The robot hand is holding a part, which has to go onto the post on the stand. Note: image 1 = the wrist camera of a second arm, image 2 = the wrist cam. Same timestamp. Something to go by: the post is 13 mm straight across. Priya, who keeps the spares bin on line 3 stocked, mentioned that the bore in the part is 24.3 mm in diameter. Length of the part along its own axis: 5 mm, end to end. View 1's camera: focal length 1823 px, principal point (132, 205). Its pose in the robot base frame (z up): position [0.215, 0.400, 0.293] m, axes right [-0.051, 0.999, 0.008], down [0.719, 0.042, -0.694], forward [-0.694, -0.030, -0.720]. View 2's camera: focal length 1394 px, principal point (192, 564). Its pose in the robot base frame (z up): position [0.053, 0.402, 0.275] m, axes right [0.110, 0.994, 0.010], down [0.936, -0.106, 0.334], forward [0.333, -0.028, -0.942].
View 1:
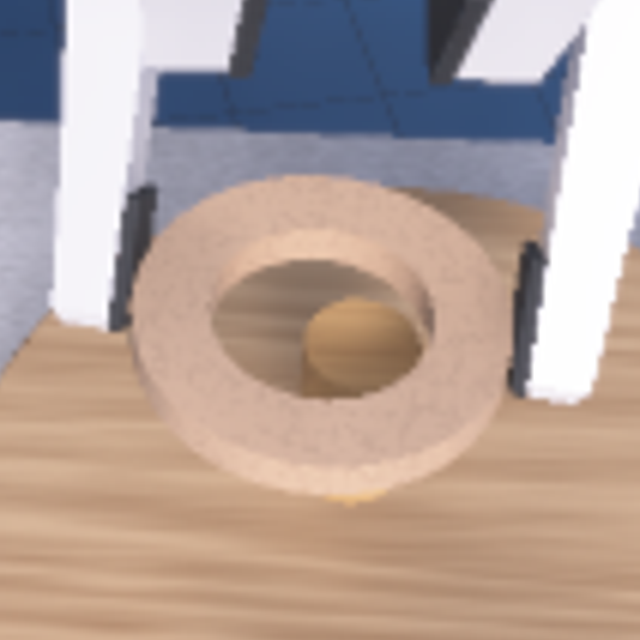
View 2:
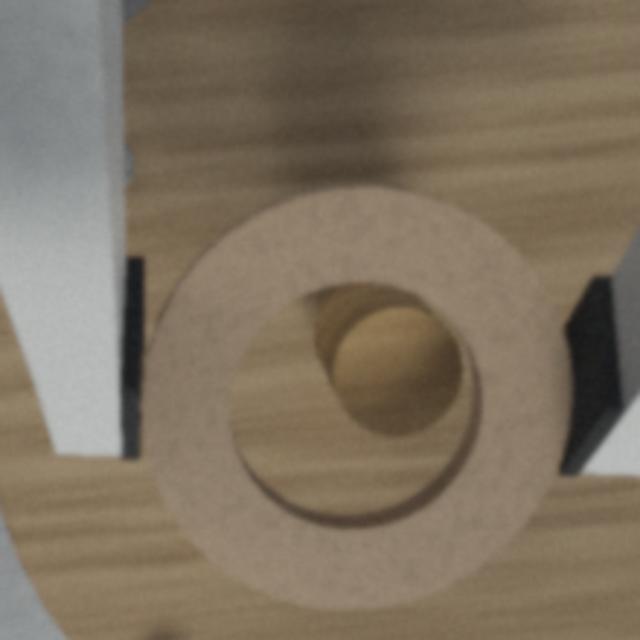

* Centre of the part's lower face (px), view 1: (318, 340)
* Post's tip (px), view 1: (362, 344)
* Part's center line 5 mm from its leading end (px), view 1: (321, 311)
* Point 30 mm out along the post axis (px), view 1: (392, 150)
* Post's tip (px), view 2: (398, 373)
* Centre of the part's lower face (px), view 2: (350, 398)
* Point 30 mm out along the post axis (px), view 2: (454, 450)
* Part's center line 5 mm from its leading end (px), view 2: (356, 409)
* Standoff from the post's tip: 2 mm
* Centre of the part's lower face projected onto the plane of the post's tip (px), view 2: (348, 393)
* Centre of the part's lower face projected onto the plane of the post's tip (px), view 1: (316, 352)
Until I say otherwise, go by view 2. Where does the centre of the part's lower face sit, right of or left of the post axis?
Left
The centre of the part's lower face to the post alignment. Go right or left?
Right
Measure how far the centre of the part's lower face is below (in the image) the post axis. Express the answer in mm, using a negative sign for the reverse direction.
2
